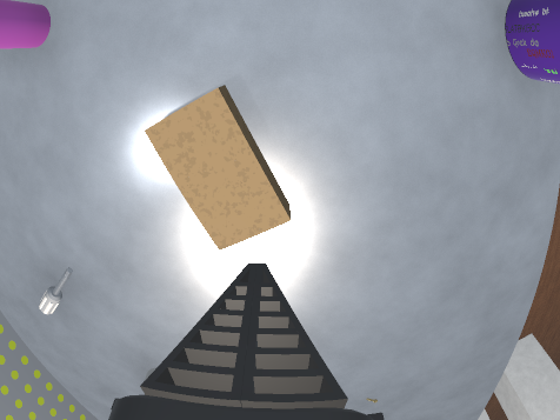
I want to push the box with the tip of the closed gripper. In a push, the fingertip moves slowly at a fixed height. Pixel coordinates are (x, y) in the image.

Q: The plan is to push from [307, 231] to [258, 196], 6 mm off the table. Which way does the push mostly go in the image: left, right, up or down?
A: left

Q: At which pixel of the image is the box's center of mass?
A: [220, 170]

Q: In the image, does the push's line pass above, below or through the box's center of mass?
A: Through it

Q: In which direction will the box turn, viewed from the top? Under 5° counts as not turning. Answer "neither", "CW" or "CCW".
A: neither
